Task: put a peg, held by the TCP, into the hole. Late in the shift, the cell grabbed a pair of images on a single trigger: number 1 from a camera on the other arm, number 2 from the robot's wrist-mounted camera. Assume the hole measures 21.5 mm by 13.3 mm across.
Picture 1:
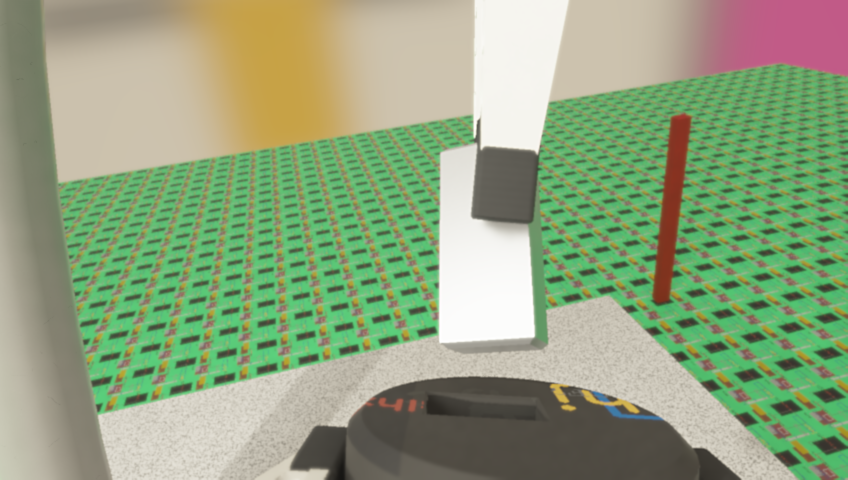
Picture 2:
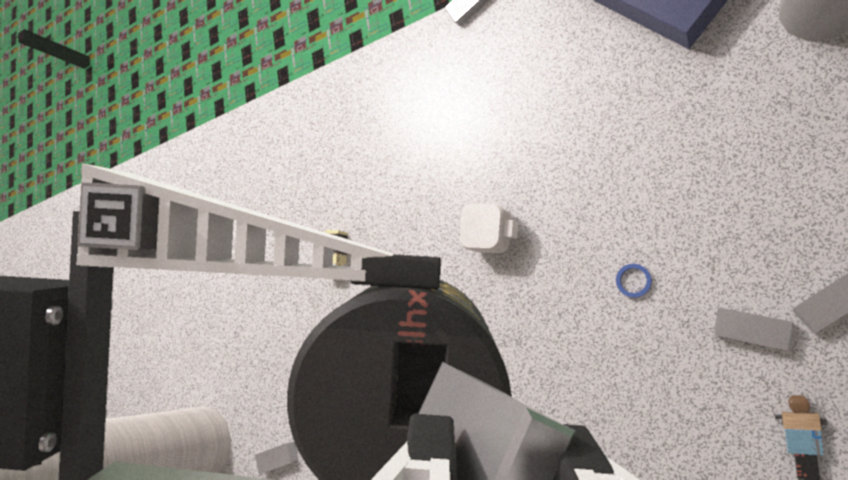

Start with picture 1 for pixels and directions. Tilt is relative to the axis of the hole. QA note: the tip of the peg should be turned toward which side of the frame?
Left
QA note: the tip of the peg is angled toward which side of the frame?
Right
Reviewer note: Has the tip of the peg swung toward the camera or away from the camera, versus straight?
The tip has swung 20° toward the camera.
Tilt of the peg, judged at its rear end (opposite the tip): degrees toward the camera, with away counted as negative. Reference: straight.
-20°
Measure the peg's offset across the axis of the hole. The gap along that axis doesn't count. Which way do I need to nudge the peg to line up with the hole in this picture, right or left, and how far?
Left, 1.6 mm
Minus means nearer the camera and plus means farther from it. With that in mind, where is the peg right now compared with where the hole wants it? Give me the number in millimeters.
+6.6 mm
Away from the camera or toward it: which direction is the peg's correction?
Toward the camera.
